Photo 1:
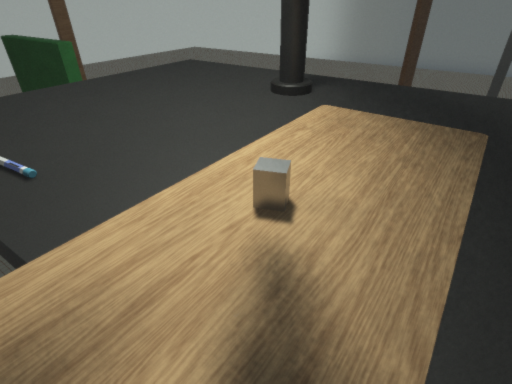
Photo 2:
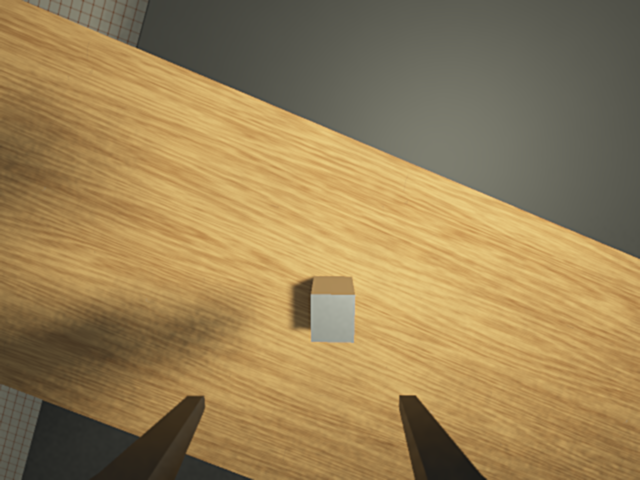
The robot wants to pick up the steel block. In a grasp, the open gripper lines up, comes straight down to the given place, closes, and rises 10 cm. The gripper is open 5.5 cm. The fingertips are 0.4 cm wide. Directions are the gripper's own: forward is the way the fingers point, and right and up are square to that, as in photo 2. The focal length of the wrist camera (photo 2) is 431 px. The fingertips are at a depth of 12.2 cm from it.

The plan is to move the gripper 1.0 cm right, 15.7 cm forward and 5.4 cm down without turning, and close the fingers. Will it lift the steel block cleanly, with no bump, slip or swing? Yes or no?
No

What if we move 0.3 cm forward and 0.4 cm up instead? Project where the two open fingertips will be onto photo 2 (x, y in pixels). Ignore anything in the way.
(206, 381) and (397, 381)

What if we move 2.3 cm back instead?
(175, 456) and (413, 457)

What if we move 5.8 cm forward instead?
(245, 323) and (377, 322)

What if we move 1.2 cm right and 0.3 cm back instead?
(243, 406) and (443, 406)

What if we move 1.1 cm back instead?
(192, 425) and (405, 425)
